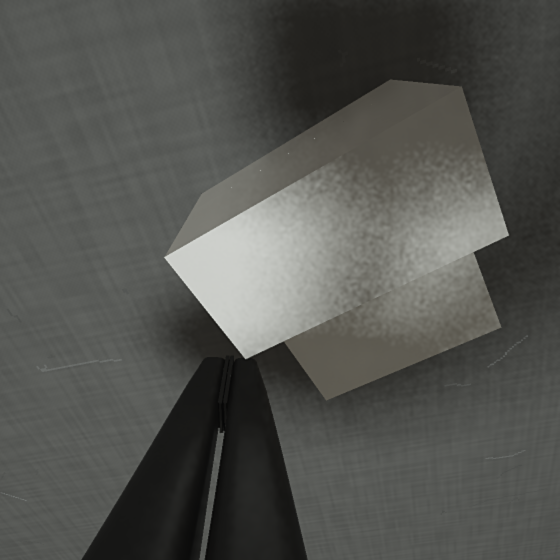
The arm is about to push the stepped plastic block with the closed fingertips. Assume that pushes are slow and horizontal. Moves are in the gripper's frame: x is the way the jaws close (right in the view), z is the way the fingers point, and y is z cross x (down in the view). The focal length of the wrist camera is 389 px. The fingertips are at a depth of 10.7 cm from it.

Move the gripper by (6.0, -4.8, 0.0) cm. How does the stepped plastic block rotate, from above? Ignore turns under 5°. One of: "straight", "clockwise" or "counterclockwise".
straight
